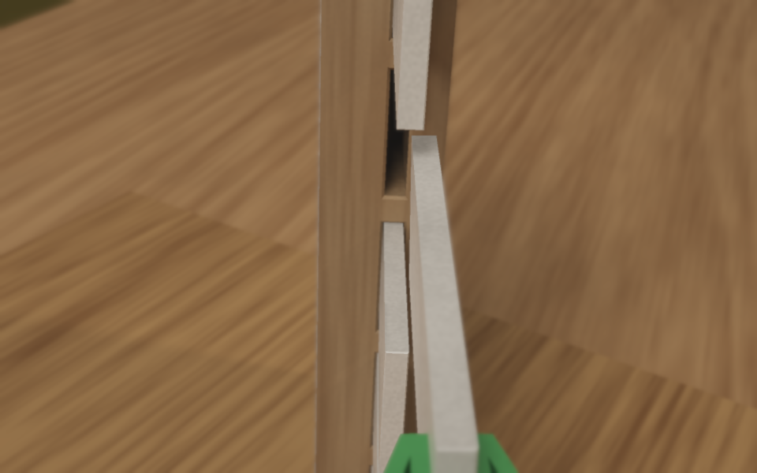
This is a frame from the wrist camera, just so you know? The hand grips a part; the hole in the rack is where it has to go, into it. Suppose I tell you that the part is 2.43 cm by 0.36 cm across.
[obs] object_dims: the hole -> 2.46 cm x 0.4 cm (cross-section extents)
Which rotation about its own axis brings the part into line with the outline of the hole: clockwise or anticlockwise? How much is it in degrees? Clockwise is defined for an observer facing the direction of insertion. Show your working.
Across its leading end, its midline runs from (410, 208) to (434, 208)
Matched to the hole, that would run from (410, 207) to (433, 208)
So it's rolled about 2° anticlockwise
=> Clockwise, 2°
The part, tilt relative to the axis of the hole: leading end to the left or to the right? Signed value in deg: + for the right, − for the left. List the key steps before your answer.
Leading end at (422, 208)
50 mm back along its center line: (440, 416)
If it were straight, that would be at (440, 416)
The difference has a component of 0.0 px to the right
At about 9.24 px/mm, that's 0.0 / 9.24 = 0.0 mm
Its rear end leans asin(0.0 / 50) = 0° that way
=> 0
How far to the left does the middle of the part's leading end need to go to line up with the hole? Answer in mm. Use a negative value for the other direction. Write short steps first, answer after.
Leading end at (422, 208), hole at (398, 136)
Gap along the axis ≈ 29.5 mm
Pushed straight in, it lands at (415, 134)
Its miss has a component of 17.6 px to the right
Scale that way ≈ 5.53 px/mm
Offset = 17.6 / 5.53 = 3.2 mm
=> +3.2
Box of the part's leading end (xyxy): [409, 134, 436, 275]
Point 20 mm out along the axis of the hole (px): (400, 183)
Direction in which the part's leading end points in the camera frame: [0.00, -0.48, 0.88]
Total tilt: 0°
